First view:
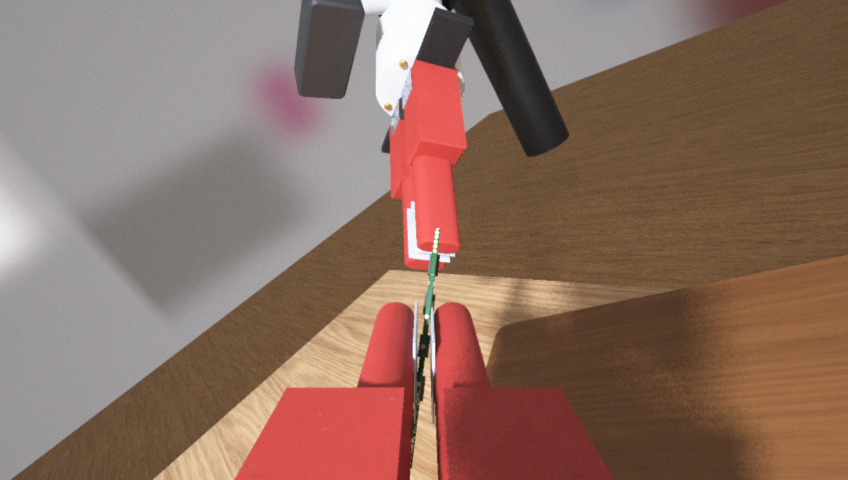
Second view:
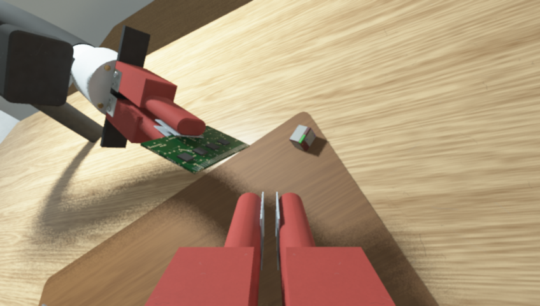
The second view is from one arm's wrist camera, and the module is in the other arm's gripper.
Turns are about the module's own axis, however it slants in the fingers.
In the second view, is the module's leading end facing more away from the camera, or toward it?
toward
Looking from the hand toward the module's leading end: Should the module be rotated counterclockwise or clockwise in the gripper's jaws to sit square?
counterclockwise
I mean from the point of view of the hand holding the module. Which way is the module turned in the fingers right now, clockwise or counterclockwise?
clockwise
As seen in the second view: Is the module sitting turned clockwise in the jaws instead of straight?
no
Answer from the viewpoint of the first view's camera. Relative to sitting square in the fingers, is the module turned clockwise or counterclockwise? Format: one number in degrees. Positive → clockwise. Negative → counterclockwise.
7
